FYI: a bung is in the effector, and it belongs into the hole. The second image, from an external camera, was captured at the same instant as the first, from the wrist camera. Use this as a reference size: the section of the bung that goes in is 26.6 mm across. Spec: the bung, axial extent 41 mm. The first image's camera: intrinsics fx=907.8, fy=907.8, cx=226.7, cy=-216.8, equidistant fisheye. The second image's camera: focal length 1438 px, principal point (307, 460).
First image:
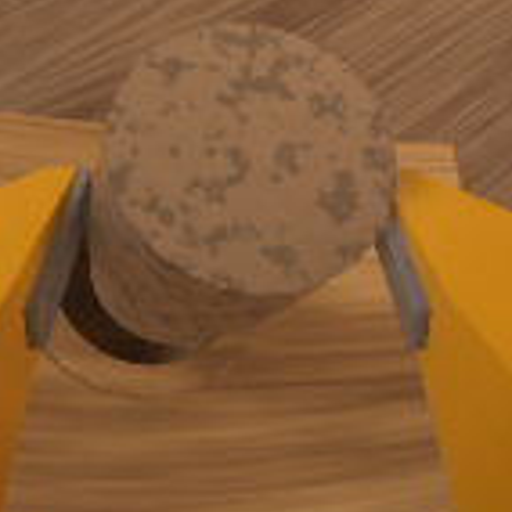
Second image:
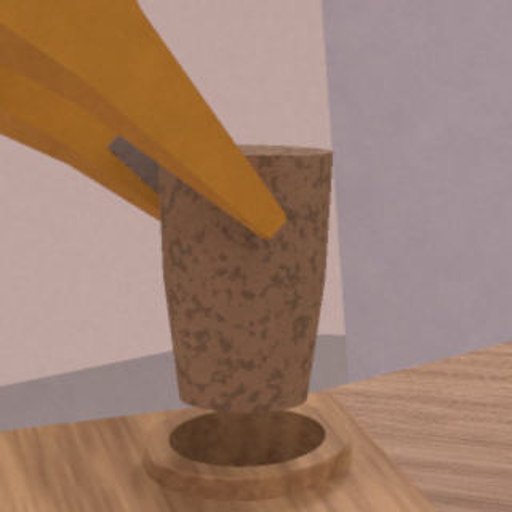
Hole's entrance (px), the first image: (147, 272)
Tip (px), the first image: (171, 267)
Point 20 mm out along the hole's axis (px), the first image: (194, 242)
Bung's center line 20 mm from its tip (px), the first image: (206, 220)
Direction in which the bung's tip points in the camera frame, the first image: [-0.25, 0.71, 0.66]
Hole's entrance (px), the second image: (247, 435)
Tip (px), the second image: (243, 397)
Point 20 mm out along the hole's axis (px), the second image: (242, 323)
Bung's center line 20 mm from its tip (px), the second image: (244, 278)
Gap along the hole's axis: 7.5 mm
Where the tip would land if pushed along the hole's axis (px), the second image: (245, 438)
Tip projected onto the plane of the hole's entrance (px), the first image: (154, 276)
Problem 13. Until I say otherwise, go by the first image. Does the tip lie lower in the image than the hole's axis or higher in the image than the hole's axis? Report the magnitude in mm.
Lower, 0.6 mm
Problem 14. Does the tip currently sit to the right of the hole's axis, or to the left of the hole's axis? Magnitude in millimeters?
Right, 1.1 mm
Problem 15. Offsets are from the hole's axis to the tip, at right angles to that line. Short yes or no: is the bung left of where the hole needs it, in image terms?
No
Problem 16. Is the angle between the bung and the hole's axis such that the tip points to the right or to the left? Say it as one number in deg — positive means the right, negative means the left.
7
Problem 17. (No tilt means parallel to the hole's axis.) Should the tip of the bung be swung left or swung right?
It should be swung left.
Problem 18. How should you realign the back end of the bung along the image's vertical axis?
Tilt it down
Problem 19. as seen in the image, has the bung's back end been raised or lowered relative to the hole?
it's been raised.
